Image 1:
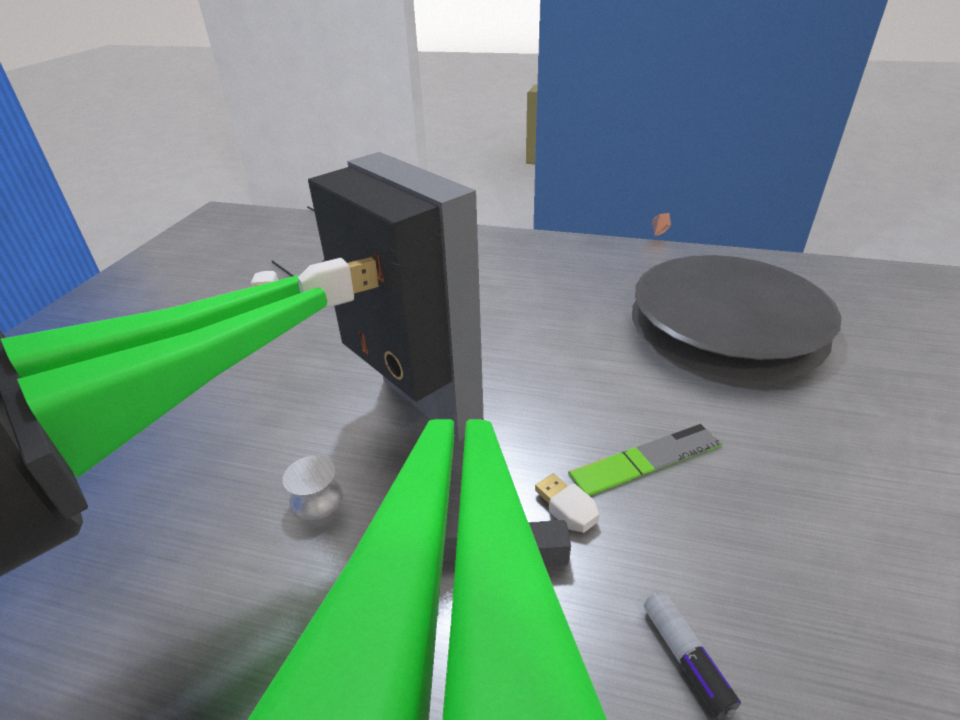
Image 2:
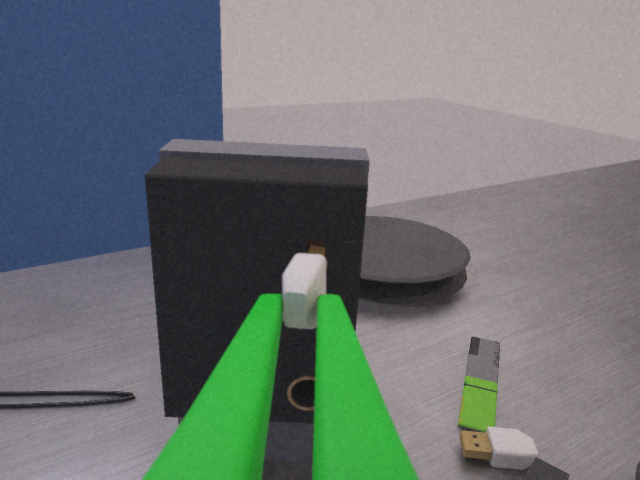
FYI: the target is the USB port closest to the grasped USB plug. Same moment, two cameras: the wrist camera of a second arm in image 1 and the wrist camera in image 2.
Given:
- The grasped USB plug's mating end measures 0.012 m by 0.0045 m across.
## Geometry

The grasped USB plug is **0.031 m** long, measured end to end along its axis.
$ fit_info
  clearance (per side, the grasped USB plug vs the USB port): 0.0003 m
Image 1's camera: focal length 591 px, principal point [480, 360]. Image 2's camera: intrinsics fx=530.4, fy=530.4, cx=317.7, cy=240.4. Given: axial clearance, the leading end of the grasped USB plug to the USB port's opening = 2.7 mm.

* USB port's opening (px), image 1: [379, 267]
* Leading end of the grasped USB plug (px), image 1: [375, 272]
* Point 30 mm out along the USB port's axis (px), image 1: [315, 293]
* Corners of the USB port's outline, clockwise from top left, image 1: [373, 252], [380, 256], [384, 282], [377, 278]
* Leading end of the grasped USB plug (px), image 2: [317, 264]
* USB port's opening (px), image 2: [314, 259]
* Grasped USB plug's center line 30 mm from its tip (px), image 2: [296, 308]
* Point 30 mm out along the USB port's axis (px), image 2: [312, 307]
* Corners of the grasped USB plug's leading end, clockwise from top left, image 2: [310, 245], [325, 246], [324, 282], [310, 281]
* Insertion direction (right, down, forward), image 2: [0.01, -0.39, 0.92]
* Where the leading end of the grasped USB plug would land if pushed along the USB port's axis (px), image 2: [317, 260]
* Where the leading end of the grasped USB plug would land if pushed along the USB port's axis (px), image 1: [380, 269]

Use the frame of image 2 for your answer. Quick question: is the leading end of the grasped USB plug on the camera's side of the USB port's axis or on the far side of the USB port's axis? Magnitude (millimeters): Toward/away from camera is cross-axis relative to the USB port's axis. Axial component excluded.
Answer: 0 mm

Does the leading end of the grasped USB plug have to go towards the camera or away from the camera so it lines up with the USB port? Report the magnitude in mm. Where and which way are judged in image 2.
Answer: 0 mm

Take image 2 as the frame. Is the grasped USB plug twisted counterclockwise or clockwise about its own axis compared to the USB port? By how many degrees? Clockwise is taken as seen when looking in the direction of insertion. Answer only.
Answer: Counterclockwise, 3°

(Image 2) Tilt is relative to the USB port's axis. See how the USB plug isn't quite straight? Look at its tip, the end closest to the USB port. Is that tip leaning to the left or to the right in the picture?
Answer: Right

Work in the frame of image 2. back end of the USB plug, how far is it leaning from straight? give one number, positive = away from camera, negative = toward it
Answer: -3°

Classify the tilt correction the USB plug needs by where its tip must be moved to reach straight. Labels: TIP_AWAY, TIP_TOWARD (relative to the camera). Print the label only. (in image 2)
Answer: TIP_TOWARD
